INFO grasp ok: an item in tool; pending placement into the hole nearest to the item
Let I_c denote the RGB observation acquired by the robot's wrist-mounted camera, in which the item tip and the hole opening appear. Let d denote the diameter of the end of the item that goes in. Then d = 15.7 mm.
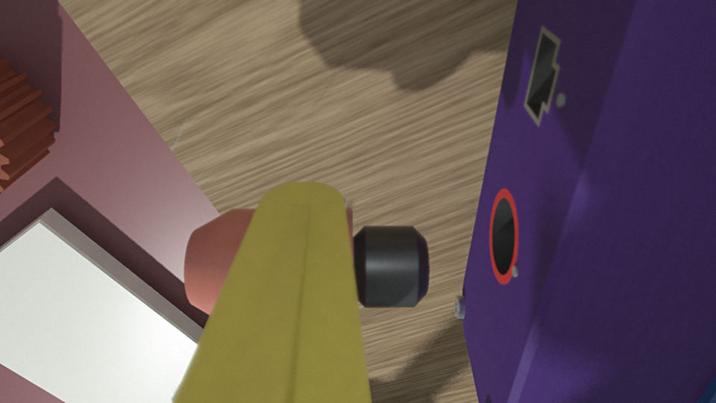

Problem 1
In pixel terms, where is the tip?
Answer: (424, 266)
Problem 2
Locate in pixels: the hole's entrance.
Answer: (502, 236)
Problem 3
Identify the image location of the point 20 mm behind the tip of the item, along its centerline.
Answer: (321, 266)
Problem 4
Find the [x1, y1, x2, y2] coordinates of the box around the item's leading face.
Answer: [420, 237, 429, 294]
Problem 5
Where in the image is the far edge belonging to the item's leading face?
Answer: (420, 265)
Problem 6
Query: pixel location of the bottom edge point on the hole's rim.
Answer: (502, 275)
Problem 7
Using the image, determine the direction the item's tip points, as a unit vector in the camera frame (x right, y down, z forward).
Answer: [1.00, 0.00, 0.02]
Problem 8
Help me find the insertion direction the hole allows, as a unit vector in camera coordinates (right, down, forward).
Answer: [1.00, 0.03, -0.01]
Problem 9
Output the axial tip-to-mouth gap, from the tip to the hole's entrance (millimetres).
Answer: 16.6
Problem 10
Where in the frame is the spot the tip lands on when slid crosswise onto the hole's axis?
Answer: (421, 233)
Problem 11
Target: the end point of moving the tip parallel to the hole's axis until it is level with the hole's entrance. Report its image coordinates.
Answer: (510, 268)
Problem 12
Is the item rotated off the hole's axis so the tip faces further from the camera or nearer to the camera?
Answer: further
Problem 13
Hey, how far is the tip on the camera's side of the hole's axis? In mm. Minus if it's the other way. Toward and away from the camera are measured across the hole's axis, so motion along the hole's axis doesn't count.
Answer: 5.0
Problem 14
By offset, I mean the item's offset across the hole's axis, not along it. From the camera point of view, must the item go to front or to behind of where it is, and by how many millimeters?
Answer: To behind, 5.0 mm
